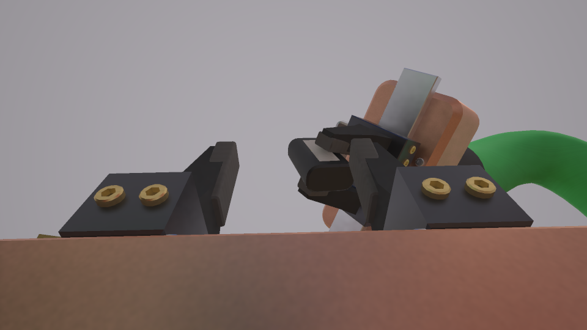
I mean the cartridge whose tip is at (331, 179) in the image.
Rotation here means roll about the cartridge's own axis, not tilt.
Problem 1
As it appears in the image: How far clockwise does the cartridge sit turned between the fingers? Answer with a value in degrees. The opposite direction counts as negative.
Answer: -18

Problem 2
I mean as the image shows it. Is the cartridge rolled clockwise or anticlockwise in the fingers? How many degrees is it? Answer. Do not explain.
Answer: 18 degrees anticlockwise

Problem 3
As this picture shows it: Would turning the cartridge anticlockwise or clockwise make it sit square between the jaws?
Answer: Clockwise

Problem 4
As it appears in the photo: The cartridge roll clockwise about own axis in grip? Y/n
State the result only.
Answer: No
